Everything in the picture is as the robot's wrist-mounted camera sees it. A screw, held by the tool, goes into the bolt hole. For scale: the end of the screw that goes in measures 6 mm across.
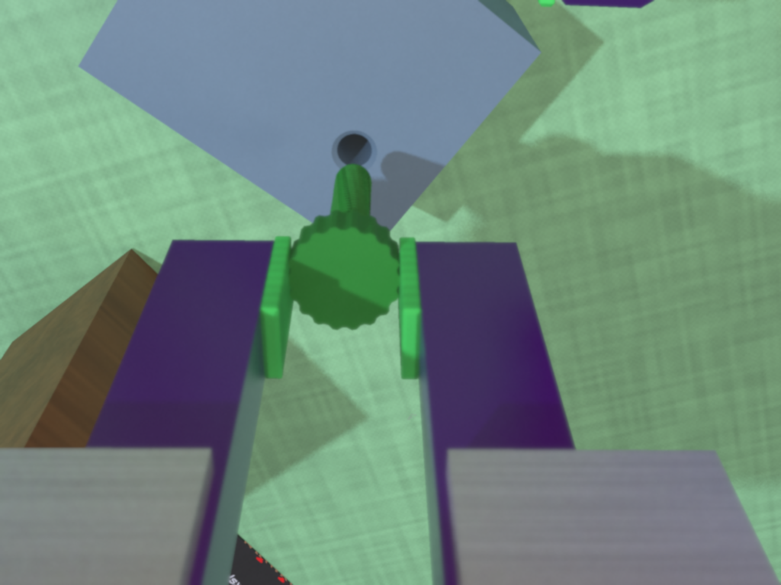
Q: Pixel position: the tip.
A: (353, 180)

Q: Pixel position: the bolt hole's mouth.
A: (354, 152)

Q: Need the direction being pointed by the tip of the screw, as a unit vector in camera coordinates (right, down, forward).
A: [-0.01, -0.45, 0.89]

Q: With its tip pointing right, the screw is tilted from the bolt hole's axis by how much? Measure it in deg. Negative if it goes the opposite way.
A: 1

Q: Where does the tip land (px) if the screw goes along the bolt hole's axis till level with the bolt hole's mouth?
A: (355, 149)

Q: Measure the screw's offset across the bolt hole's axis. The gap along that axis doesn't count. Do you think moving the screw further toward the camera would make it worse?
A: Yes

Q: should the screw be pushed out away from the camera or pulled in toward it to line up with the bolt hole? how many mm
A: pushed out away from the camera, 1 mm

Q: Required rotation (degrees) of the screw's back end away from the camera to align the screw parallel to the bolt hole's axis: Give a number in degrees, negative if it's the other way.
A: 3

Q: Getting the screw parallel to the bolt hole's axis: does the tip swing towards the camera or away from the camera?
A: Towards

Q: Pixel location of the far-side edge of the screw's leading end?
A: (352, 197)

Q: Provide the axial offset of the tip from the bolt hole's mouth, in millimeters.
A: 15

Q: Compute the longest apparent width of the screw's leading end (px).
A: 36

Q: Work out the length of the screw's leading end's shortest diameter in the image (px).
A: 33
